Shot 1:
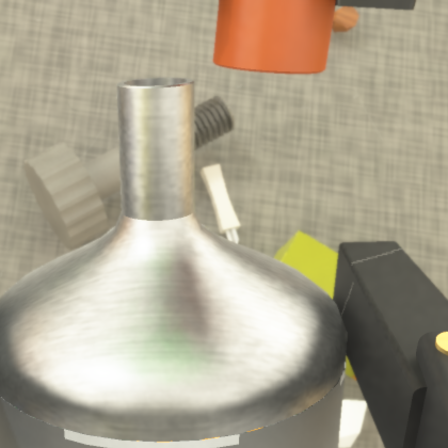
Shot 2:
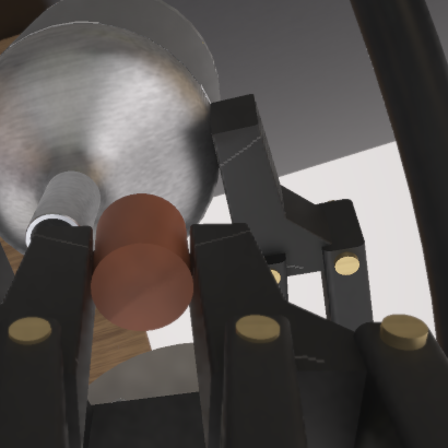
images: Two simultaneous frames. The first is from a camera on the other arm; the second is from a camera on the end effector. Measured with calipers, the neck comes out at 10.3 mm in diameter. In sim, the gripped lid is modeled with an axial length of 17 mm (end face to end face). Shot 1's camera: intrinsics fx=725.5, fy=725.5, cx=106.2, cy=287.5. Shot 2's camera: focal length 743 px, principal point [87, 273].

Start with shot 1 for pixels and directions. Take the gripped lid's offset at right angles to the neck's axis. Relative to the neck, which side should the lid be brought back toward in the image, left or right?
Left
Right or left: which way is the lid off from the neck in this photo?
It's off to the right.
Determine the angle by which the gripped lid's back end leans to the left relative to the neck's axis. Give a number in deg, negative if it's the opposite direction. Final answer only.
-5
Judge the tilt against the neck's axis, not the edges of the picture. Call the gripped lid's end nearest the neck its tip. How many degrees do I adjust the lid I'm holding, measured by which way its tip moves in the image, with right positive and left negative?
5°
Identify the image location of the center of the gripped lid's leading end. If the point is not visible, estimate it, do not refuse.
[268, 67]
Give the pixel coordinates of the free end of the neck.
[155, 81]
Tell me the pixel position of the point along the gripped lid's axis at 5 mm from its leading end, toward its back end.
[273, 25]
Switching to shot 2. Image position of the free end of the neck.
[55, 241]
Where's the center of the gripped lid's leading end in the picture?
[141, 234]
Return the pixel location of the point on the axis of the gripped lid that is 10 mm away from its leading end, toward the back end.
[141, 264]
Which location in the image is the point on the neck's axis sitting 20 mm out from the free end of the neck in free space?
[29, 307]
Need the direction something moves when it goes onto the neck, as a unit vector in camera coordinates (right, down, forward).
[0.15, -0.50, 0.85]
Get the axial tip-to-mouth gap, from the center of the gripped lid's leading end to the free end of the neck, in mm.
1.4
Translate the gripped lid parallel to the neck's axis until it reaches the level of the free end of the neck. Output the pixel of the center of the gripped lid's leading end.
[141, 230]
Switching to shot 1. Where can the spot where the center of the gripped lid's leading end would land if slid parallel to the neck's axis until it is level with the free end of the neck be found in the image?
[267, 78]
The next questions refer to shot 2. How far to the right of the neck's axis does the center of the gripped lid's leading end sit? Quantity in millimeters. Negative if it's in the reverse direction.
+12.9
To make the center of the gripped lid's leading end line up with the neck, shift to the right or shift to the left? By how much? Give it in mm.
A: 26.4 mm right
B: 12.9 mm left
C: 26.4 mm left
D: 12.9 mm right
B
